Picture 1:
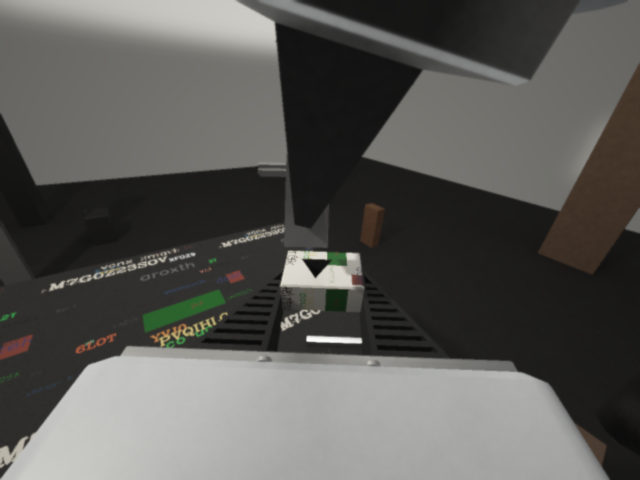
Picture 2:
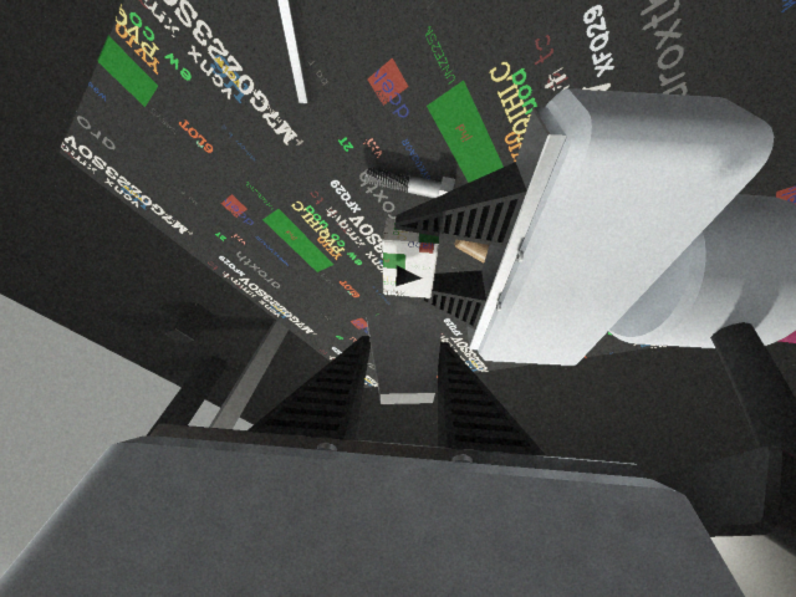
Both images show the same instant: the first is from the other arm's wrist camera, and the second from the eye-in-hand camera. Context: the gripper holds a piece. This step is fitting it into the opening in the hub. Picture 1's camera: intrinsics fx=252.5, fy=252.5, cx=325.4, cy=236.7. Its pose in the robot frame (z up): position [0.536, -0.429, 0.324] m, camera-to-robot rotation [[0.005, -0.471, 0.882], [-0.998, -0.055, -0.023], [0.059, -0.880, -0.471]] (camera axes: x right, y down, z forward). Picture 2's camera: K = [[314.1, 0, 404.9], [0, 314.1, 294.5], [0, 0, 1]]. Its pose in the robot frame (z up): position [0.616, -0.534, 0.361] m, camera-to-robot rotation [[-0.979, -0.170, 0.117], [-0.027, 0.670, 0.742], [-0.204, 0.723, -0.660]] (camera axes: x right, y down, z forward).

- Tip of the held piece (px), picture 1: (309, 238)
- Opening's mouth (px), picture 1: (316, 265)
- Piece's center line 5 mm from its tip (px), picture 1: (309, 229)
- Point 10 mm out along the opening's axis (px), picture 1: (316, 248)
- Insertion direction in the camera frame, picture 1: [-0.03, 0.81, 0.59]
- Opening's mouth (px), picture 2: (405, 276)
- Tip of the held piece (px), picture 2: (403, 306)
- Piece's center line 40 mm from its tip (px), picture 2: (407, 392)
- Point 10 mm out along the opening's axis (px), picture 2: (403, 292)
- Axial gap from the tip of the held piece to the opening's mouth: 15.9 mm
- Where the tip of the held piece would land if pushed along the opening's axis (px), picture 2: (405, 281)
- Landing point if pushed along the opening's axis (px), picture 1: (310, 265)
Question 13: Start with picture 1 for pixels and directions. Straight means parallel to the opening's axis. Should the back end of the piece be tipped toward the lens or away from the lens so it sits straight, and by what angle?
Away from the lens, 6°
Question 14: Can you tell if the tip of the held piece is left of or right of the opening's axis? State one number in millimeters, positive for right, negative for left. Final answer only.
-2.9
